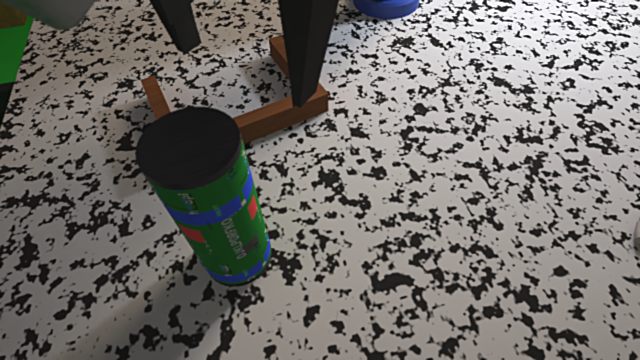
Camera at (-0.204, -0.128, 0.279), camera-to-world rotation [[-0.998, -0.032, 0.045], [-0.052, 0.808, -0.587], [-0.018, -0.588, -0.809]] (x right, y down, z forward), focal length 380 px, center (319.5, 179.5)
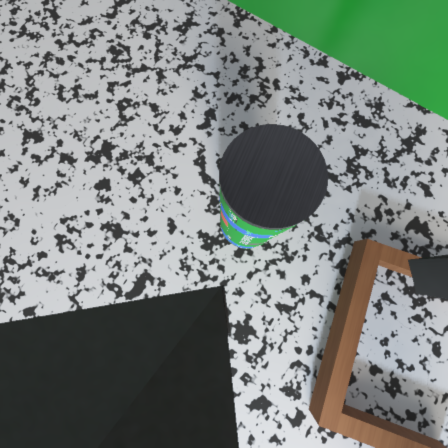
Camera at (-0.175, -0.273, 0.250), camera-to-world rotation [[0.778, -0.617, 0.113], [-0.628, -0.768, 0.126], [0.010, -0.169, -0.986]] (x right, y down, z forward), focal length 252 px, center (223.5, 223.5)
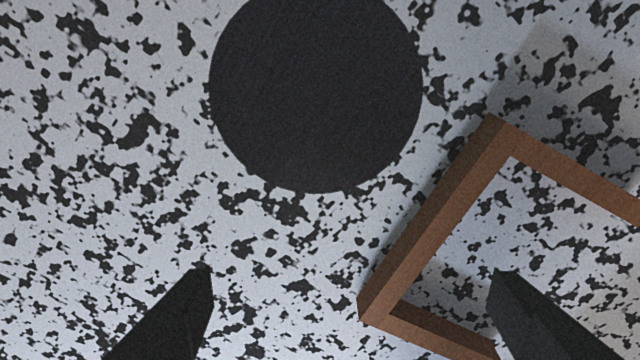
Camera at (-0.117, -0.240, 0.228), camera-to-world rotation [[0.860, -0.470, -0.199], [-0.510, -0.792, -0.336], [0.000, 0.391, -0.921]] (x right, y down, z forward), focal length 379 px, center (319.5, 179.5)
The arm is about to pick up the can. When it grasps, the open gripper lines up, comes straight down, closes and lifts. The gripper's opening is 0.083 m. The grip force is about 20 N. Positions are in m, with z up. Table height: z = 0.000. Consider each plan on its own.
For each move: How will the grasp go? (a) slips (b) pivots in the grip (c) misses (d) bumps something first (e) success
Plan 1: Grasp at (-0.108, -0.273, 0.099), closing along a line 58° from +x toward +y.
a
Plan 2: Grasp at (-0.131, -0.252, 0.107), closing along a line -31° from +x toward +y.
e
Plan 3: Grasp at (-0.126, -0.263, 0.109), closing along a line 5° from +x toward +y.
e
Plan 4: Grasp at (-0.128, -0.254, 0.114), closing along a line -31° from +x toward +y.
e
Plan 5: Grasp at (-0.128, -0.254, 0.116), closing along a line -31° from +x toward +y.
e
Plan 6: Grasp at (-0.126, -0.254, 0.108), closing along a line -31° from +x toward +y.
e
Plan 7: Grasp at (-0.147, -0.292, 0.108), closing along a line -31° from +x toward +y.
c
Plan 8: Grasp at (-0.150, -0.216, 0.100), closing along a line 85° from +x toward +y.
d
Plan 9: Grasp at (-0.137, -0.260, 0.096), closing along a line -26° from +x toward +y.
e
